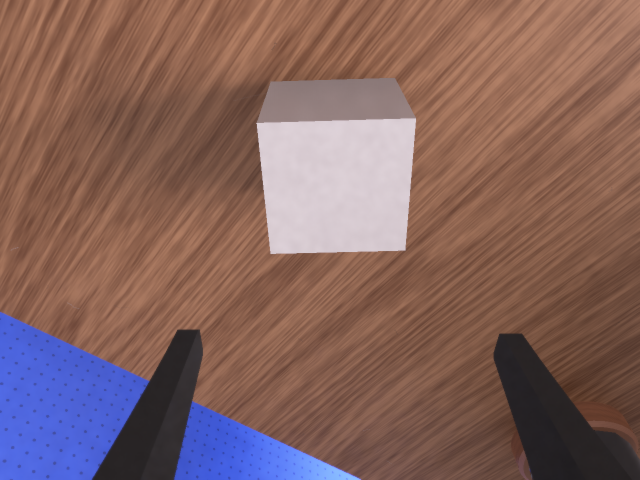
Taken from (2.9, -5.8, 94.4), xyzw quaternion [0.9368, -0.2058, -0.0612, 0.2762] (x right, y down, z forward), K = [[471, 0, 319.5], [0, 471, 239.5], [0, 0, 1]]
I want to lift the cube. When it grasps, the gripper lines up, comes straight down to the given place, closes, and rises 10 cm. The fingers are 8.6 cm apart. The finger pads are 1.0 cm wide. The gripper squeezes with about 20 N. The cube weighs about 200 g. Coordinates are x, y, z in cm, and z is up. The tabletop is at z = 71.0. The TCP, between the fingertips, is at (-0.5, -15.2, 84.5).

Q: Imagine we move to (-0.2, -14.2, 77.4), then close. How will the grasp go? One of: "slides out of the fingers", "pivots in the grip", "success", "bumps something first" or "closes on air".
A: closes on air

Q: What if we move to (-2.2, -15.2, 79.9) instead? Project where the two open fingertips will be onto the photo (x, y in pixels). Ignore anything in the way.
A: (189, 267) and (414, 270)
